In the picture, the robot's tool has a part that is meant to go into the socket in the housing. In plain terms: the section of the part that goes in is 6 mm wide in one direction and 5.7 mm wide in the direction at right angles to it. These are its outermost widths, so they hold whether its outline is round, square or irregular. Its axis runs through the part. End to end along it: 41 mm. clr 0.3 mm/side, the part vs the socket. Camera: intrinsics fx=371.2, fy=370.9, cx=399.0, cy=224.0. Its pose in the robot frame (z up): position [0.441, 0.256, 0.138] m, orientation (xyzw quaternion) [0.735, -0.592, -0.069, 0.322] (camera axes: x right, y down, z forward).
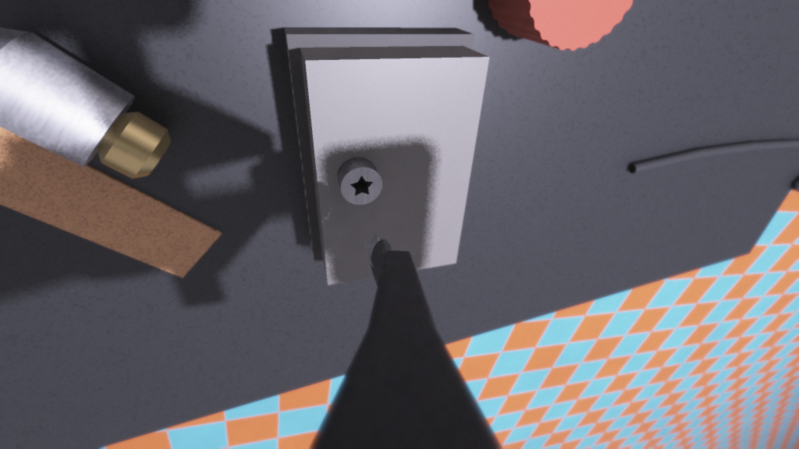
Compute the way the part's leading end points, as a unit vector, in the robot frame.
[0.00, 0.00, -1.00]
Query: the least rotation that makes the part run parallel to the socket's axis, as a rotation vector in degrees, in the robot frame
[0, 0, 0]
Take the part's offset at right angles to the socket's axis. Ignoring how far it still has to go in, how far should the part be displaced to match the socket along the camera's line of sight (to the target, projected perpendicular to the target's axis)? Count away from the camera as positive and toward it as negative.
-3.3 mm
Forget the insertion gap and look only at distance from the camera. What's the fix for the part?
Move it toward the camera.
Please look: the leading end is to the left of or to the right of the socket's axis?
left
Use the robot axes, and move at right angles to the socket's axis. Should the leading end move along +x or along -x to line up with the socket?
+x
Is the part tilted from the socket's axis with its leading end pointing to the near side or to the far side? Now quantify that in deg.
0.0 degrees
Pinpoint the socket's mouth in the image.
(361, 186)
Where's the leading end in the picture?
(375, 243)
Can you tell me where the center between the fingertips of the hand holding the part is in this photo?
(396, 299)
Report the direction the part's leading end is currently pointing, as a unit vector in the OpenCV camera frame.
[-0.28, -0.55, 0.78]
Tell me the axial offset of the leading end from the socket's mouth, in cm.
2.31 cm
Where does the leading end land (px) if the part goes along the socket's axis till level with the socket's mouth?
(357, 198)
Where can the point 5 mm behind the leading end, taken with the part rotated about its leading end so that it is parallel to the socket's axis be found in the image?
(379, 255)
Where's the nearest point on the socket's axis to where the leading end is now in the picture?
(380, 230)
